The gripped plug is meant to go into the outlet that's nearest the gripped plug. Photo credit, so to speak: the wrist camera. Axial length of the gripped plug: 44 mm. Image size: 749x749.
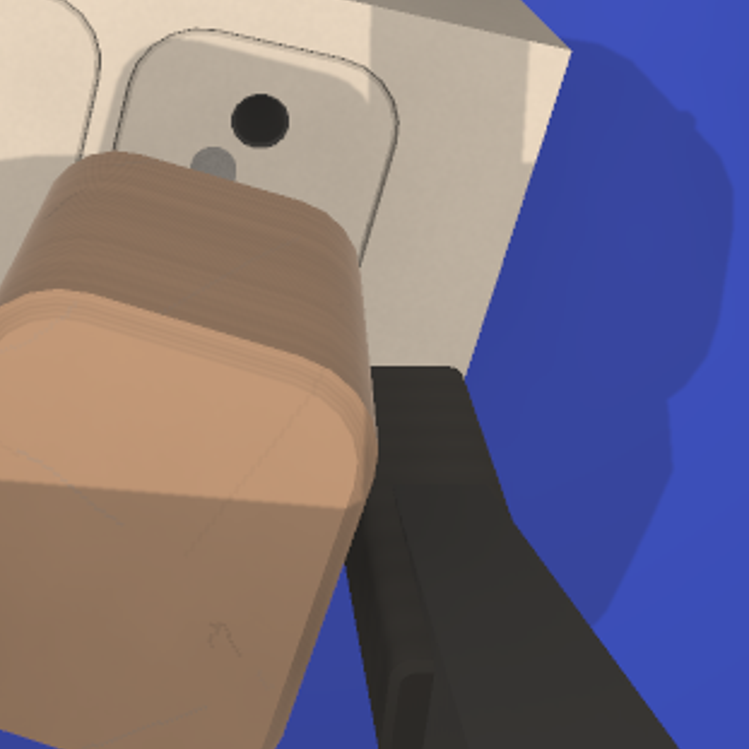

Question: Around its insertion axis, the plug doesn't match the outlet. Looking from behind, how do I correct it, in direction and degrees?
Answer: Counter-clockwise by 2°
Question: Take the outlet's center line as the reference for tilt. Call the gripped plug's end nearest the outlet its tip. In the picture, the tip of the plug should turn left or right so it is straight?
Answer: left
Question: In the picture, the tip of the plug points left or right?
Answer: right
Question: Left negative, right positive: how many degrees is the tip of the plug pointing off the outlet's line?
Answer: 5°
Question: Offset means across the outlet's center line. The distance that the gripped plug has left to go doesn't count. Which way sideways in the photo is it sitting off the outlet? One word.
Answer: left
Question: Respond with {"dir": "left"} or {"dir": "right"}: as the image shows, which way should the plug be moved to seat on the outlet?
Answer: {"dir": "right"}
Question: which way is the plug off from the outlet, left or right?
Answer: left
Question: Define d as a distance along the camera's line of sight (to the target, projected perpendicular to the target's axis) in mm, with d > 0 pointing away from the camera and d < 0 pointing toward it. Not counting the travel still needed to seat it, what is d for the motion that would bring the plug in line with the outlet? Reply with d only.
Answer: 1
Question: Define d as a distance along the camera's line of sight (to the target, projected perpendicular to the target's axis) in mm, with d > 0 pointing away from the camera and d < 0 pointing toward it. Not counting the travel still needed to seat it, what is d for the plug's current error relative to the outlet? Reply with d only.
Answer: -1
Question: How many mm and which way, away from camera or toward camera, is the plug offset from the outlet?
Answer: 1 mm toward the camera.
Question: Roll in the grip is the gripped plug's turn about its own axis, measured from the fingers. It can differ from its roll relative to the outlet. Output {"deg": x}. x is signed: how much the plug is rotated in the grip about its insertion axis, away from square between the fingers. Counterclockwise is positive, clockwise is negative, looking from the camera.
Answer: {"deg": -14}
